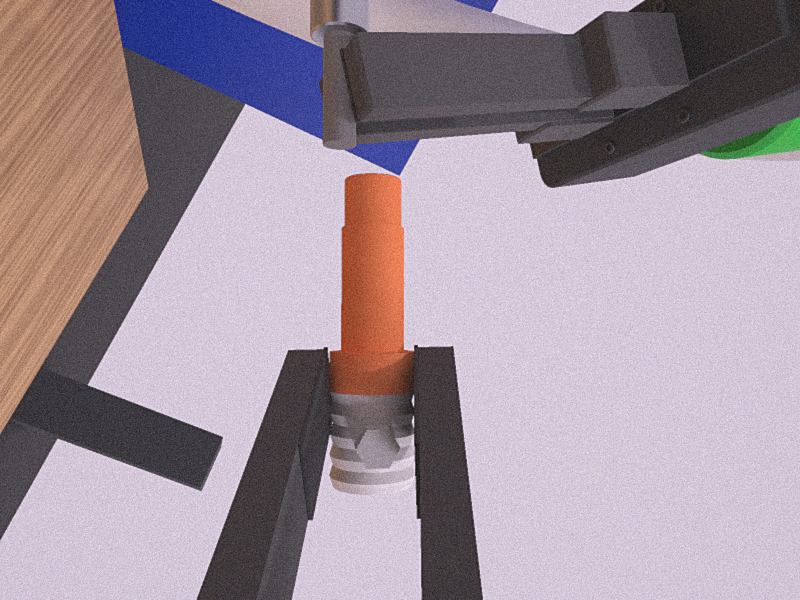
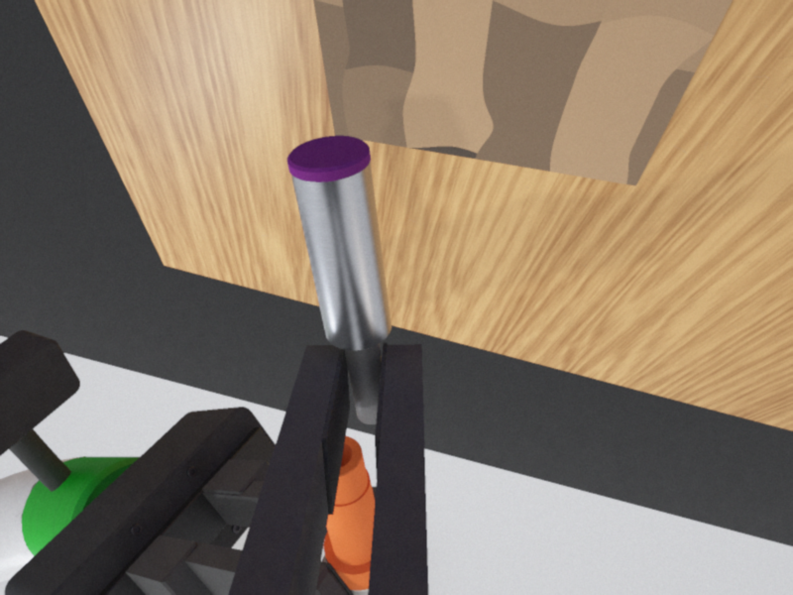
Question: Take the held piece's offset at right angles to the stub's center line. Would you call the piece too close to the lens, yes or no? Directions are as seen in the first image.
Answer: Yes
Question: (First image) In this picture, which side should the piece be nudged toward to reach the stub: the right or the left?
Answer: It should be nudged toward the left.
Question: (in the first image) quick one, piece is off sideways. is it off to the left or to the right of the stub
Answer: to the right
